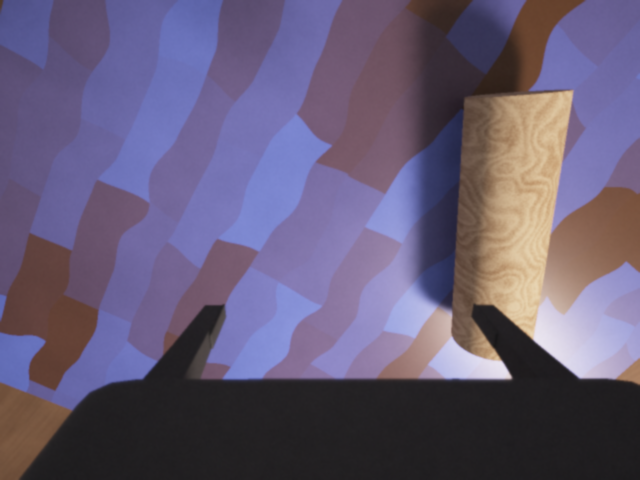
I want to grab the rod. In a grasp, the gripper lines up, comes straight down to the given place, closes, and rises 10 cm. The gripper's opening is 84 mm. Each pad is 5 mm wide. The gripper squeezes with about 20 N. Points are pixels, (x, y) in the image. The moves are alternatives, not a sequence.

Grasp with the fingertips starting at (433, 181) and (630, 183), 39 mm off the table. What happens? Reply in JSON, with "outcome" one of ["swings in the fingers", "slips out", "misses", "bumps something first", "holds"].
{"outcome": "slips out"}

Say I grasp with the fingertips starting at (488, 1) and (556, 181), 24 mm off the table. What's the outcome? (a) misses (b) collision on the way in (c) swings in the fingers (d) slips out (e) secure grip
b

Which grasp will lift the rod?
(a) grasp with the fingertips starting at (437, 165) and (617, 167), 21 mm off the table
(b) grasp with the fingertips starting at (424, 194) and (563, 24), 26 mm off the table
(a)

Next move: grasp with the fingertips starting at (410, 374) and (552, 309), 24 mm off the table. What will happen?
It slips out as the fingers close.

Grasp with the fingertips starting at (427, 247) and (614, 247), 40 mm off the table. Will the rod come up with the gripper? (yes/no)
no

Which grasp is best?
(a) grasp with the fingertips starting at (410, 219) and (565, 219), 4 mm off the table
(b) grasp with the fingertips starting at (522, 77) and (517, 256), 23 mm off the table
(a)

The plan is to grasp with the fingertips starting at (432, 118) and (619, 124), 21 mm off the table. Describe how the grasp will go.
It's held firmly, and lifts cleanly.

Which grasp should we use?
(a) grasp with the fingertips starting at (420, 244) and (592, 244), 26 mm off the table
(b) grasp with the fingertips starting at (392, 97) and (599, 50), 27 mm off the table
(a)

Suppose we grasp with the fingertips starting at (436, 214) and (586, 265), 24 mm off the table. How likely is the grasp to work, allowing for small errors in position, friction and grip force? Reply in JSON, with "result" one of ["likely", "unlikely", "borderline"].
{"result": "borderline"}
